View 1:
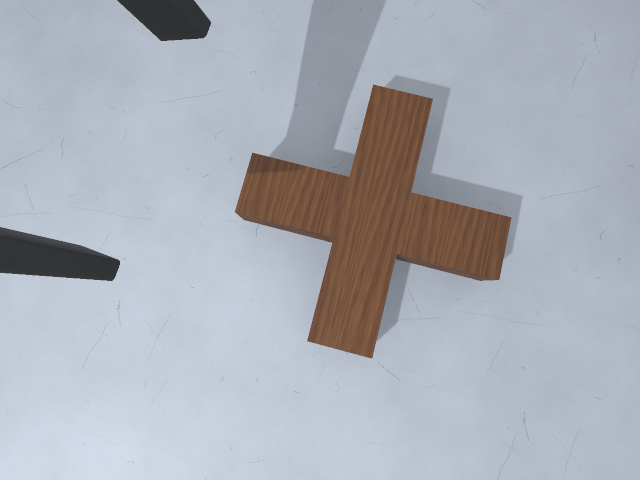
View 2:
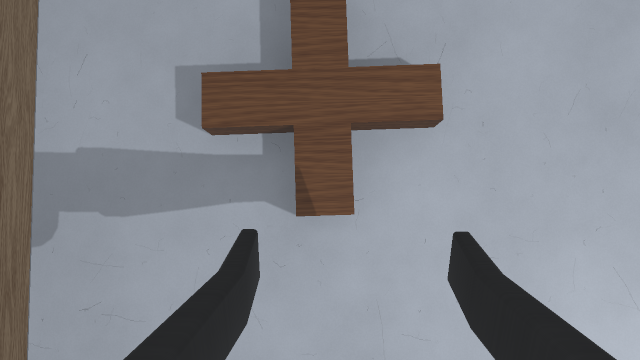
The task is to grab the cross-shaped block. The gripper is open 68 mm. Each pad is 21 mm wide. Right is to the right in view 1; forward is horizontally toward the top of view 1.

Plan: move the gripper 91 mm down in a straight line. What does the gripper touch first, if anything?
The table
